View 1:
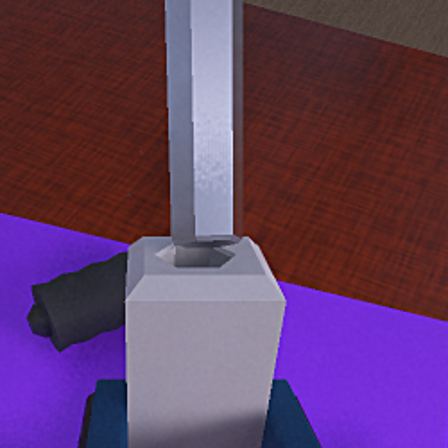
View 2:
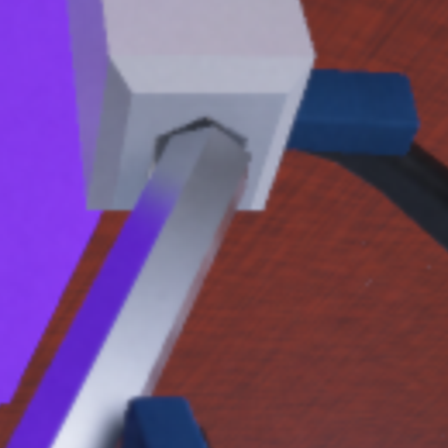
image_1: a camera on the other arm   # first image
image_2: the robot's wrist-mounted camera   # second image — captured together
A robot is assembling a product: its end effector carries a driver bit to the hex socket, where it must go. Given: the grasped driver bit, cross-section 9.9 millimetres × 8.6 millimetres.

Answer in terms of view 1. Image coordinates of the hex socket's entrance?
(195, 254)

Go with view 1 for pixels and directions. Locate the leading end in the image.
(207, 244)

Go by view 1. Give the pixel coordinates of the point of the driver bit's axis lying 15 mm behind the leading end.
(205, 124)

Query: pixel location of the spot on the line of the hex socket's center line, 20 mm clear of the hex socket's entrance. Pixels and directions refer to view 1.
(205, 85)

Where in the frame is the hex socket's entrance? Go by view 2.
(195, 159)

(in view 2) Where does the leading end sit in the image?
(210, 160)

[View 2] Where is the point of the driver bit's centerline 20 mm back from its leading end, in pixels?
(144, 294)

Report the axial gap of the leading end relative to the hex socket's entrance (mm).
1.8

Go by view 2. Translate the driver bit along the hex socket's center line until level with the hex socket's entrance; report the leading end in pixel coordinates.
(208, 148)

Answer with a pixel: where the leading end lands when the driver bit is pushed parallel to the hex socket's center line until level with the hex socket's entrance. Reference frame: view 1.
(206, 257)

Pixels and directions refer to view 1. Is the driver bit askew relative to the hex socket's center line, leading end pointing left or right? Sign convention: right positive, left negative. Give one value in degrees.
5

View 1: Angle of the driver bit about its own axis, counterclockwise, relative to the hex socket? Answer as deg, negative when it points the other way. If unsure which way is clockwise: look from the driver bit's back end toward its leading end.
5

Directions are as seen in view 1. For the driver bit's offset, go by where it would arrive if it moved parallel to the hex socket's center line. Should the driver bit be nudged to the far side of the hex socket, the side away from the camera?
Yes

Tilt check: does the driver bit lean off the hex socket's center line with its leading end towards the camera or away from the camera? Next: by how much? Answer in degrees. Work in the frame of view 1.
25° towards
